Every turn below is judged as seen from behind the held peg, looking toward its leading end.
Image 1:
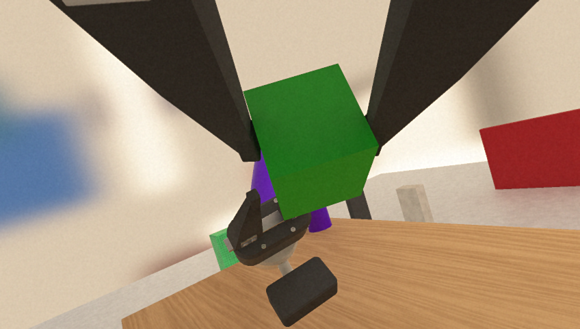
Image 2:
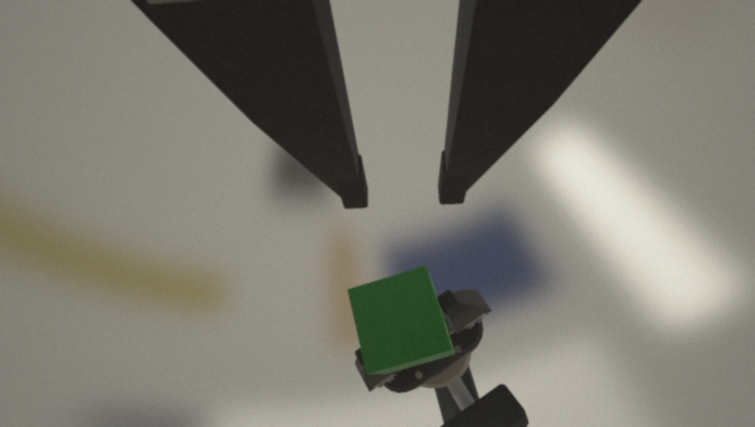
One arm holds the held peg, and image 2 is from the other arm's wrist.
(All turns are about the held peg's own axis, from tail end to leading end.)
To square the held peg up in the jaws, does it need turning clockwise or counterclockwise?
clockwise
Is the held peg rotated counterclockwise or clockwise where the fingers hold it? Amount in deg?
17° counterclockwise
